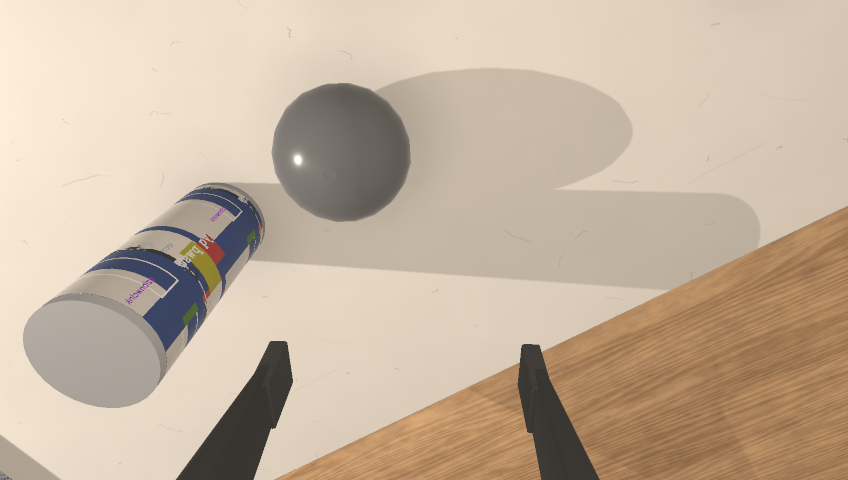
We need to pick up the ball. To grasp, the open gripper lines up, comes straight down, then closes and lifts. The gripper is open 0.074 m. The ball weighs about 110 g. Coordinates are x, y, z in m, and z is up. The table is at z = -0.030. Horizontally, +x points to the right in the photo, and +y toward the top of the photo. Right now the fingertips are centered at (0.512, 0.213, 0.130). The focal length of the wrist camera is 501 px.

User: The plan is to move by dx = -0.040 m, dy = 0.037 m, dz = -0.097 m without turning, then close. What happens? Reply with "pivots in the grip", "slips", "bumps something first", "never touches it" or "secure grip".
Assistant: slips

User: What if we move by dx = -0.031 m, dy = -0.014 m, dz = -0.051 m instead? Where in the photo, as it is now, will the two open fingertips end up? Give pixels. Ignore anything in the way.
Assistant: (254, 309) and (426, 311)

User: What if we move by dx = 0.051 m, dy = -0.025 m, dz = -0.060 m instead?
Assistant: (444, 320) and (609, 322)

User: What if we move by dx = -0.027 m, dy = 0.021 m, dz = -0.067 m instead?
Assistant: (263, 220) and (436, 222)

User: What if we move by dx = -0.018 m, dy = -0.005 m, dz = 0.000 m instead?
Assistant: (237, 372) and (461, 376)

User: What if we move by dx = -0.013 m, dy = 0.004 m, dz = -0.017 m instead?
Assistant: (265, 320) and (475, 322)

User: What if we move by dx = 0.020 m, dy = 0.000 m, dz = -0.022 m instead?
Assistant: (362, 323) and (567, 326)

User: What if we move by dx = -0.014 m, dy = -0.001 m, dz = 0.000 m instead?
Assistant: (247, 362) and (474, 365)
